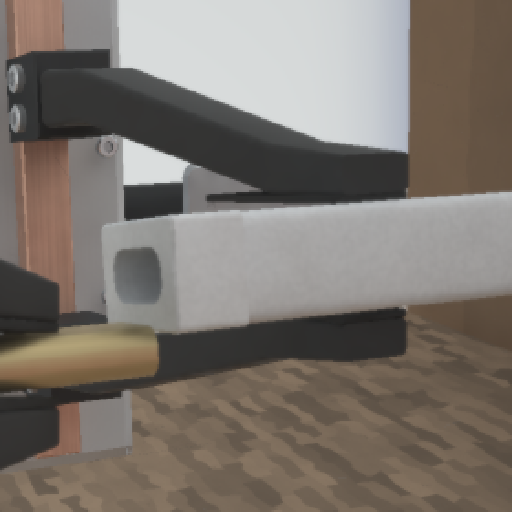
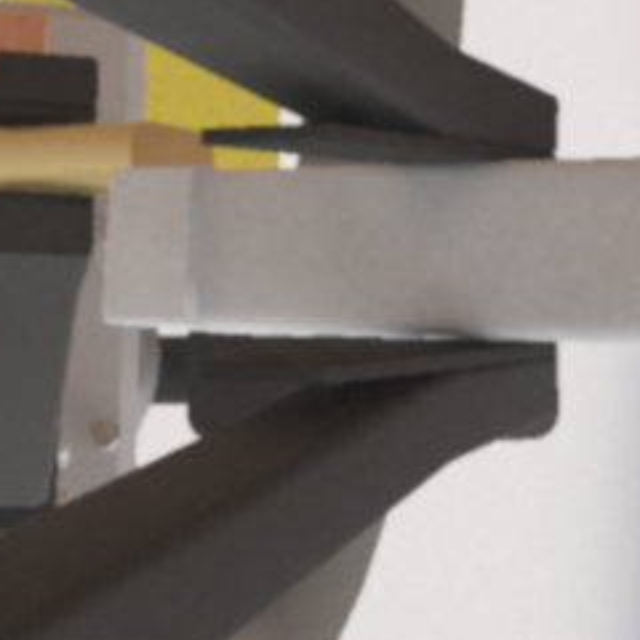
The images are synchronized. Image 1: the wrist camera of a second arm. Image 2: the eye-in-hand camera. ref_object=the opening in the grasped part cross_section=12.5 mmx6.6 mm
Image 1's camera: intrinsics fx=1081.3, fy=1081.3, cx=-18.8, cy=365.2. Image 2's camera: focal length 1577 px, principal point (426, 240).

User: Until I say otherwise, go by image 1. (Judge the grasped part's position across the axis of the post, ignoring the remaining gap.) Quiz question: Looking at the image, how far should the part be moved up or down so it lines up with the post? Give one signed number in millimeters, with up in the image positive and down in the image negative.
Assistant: -8.4 mm

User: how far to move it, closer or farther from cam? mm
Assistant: farther, 1.0 mm

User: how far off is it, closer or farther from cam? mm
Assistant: closer, 1.0 mm
